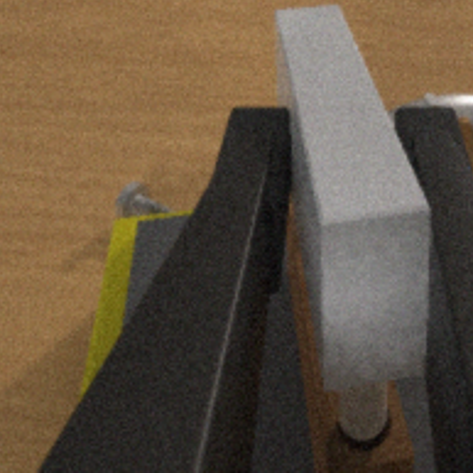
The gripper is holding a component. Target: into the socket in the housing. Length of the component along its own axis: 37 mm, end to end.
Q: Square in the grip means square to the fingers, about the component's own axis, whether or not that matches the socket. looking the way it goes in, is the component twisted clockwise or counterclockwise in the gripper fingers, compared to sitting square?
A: counterclockwise
